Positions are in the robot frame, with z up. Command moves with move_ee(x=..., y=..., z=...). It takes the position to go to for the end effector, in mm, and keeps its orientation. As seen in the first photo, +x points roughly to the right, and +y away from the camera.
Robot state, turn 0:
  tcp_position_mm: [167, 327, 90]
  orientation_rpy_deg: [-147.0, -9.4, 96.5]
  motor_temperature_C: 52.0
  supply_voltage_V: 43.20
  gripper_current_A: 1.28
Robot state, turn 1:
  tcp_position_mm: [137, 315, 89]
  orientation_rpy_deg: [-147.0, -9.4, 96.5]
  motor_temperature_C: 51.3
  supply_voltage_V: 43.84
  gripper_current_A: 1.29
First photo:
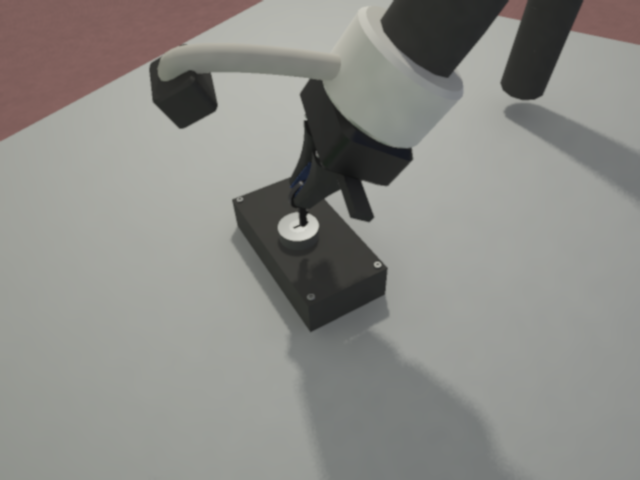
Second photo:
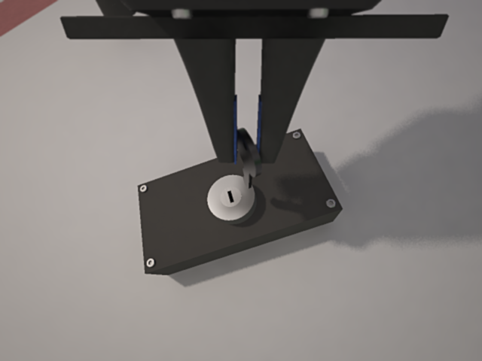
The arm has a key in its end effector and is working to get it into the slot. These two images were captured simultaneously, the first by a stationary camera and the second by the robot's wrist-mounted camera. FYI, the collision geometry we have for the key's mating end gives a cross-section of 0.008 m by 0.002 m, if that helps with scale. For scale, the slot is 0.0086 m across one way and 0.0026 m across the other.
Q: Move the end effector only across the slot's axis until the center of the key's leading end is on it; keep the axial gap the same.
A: move_ee(x=132, y=327, z=89)
